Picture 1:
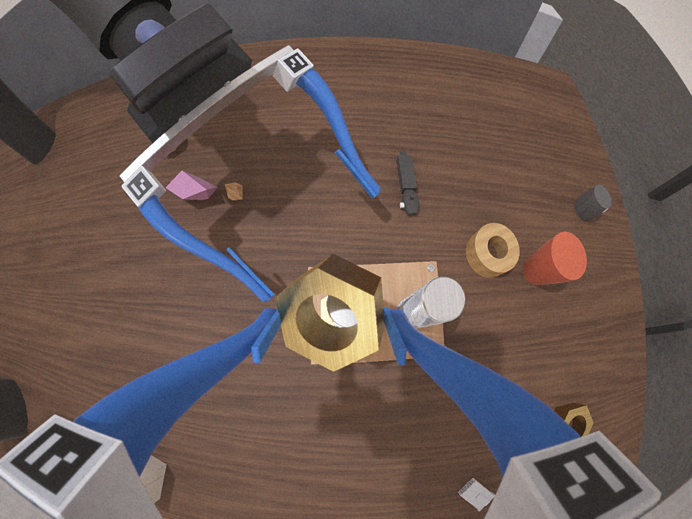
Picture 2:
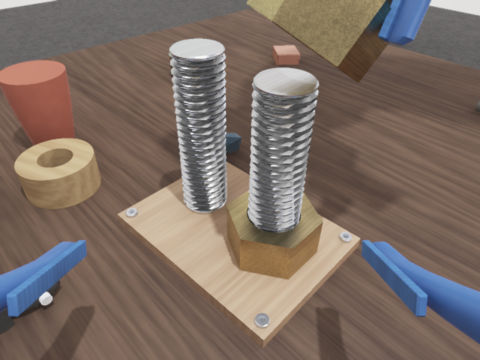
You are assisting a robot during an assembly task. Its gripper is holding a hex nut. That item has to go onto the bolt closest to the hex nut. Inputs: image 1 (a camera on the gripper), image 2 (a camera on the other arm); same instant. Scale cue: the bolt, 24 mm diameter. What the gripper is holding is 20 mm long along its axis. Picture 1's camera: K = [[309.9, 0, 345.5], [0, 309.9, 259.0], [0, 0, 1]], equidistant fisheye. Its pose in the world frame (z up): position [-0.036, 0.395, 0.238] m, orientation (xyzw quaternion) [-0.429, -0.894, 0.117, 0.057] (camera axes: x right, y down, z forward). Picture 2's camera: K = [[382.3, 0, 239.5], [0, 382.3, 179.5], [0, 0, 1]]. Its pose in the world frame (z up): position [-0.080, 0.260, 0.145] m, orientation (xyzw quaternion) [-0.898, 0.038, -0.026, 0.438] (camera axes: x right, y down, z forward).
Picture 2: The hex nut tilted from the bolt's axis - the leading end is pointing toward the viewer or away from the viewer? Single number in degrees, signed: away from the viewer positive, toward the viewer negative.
-17.4

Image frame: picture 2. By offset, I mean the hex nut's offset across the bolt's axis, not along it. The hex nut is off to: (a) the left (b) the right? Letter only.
b

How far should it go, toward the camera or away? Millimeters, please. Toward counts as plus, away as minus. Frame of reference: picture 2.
-2.6 mm

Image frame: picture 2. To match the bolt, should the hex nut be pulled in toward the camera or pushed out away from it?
Pushed out

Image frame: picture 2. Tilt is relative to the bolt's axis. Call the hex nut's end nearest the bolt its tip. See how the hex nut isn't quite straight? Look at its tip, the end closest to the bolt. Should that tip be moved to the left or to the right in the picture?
Right

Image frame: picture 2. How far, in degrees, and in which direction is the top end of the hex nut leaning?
29.7° to the right
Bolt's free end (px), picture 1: [350, 304]
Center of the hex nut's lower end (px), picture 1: [339, 302]
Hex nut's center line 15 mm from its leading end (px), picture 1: [329, 317]
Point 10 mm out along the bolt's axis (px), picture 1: [351, 302]
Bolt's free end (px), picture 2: [286, 79]
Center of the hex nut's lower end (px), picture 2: [303, 44]
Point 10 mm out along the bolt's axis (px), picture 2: [288, 51]
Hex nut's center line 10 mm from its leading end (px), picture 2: [322, 15]
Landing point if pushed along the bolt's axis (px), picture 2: [298, 83]
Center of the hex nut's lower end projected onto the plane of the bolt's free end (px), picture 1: [340, 305]

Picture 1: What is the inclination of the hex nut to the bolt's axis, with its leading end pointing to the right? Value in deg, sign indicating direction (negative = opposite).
13.5

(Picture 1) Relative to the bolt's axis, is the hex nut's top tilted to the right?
No
